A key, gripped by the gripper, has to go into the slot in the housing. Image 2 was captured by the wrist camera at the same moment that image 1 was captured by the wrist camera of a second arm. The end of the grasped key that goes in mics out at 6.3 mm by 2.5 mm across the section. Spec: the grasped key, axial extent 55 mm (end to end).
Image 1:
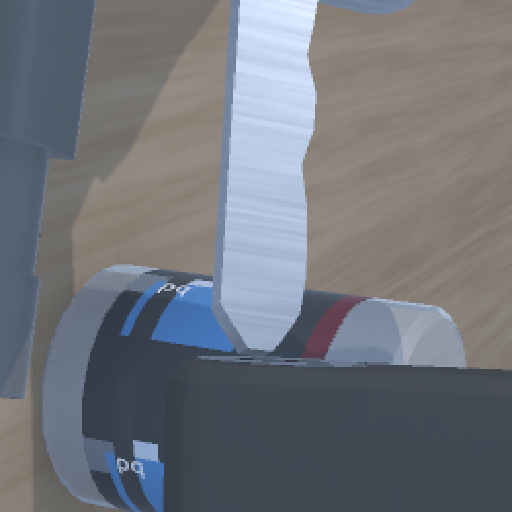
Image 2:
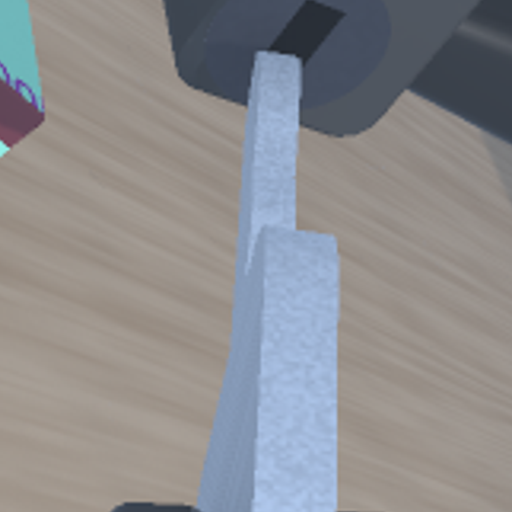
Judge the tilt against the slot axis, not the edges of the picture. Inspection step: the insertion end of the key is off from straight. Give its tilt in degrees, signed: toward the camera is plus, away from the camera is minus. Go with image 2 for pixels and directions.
-10°
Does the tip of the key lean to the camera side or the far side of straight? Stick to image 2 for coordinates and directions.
It leans to the far side, by 10°.
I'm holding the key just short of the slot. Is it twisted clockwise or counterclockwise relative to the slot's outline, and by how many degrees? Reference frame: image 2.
Counterclockwise, 22 degrees.
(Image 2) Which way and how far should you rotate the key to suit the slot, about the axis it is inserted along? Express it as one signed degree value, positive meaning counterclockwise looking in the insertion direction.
-22°
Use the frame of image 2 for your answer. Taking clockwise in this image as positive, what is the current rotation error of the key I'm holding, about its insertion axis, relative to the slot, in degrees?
-22°
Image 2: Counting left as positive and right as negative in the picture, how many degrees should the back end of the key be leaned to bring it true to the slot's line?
-10°
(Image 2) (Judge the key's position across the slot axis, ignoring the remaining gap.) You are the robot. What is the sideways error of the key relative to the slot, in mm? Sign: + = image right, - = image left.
-2 mm
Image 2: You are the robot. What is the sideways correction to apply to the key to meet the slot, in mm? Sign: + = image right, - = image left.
+2 mm
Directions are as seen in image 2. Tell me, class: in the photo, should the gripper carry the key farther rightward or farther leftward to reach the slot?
It should carry it farther rightward.
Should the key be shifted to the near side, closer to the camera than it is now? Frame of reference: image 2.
Yes
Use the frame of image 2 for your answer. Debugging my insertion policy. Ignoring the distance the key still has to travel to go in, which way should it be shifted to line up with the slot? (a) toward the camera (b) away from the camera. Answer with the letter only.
a
